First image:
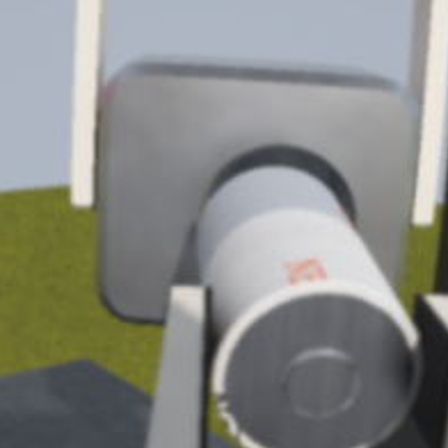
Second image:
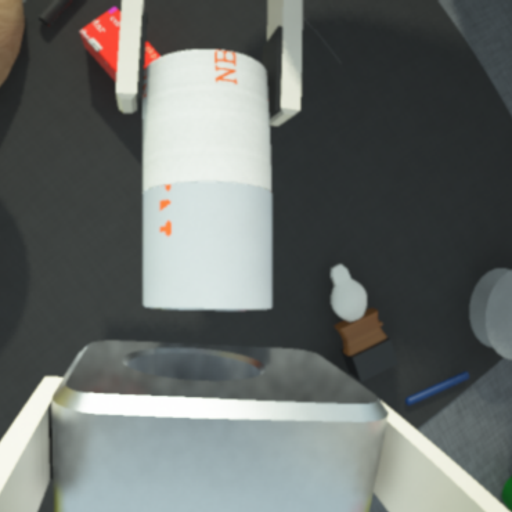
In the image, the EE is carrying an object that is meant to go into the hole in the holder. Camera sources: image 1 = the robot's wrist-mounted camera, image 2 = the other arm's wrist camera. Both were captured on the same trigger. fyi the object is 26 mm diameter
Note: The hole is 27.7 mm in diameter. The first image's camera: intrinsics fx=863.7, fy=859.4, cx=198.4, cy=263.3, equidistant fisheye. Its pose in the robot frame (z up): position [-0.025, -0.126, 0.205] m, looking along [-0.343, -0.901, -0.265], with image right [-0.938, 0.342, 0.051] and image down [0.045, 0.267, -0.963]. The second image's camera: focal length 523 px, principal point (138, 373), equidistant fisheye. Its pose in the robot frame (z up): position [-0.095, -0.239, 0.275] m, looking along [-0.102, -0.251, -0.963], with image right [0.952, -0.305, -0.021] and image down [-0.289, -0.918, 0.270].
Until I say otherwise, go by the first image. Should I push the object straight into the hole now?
Not yet. Swing the object's tail end 5.4° toward the camera, pivoting on its leading end. Move the object 2 mm right and 1 mm away from the camera. Then slide it straight in.
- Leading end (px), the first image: (271, 238)
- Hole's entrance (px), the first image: (277, 223)
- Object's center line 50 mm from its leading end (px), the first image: (320, 380)
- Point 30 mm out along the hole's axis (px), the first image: (295, 271)
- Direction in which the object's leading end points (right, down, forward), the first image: [-0.04, -0.37, 0.93]
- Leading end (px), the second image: (207, 307)
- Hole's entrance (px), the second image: (194, 362)
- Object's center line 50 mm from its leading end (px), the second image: (204, 74)
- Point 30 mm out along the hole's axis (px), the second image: (202, 215)
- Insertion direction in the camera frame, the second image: [-0.04, 0.97, 0.24]
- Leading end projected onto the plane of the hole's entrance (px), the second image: (204, 362)
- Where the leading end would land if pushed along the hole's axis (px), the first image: (266, 222)
